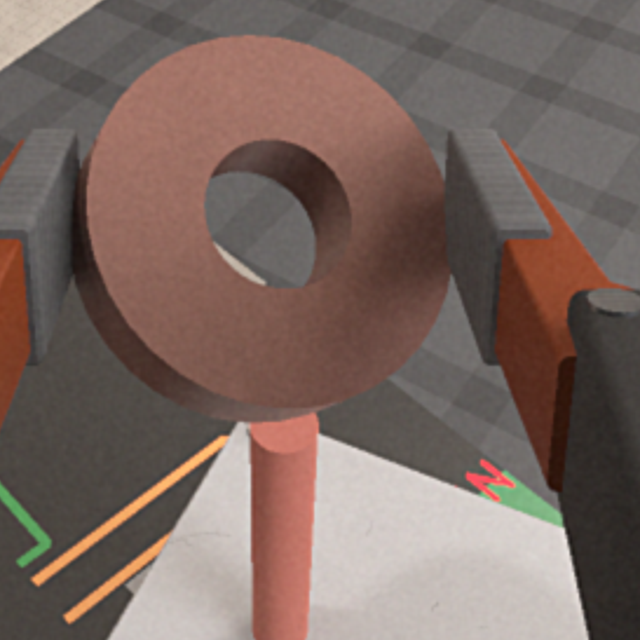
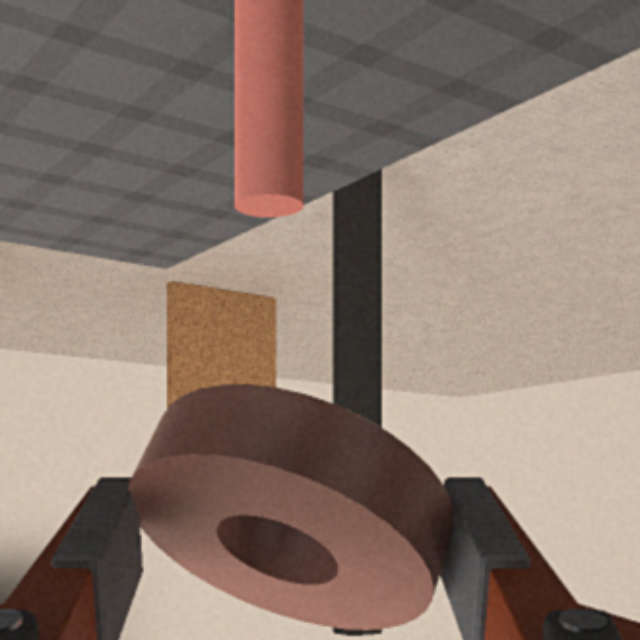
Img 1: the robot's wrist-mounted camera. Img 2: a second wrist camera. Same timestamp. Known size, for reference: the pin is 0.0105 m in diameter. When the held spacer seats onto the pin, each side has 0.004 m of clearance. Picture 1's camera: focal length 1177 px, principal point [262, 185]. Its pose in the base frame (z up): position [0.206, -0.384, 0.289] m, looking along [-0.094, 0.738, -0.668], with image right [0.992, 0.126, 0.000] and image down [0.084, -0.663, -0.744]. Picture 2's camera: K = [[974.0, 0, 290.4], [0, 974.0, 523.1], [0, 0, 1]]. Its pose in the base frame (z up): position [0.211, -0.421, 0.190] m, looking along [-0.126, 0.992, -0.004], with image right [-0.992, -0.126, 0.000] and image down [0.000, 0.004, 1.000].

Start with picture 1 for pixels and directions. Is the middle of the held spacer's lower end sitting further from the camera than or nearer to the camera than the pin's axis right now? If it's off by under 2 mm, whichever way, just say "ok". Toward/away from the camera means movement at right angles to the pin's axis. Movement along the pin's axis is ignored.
nearer
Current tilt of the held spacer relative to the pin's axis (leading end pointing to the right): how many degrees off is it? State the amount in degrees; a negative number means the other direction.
-19
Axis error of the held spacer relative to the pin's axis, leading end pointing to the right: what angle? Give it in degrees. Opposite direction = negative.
-19
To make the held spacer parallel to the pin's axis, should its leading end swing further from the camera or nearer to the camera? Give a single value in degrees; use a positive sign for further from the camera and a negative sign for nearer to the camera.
-28
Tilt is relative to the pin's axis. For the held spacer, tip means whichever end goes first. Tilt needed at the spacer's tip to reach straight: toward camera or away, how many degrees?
Toward, 28°
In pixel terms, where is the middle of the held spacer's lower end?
[247, 240]
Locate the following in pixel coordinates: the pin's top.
[284, 424]
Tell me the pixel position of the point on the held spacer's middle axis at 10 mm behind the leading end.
[274, 217]
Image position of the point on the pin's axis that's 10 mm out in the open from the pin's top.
[285, 383]
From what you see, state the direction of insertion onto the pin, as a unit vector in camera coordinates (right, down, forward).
[0.00, 0.74, 0.67]
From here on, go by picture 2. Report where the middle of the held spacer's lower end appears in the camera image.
[303, 484]
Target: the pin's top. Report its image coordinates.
[269, 206]
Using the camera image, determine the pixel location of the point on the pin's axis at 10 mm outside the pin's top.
[269, 272]
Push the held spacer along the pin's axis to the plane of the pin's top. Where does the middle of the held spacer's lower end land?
[303, 199]
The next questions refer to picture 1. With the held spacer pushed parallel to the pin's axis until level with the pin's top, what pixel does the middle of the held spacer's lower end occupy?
[250, 440]
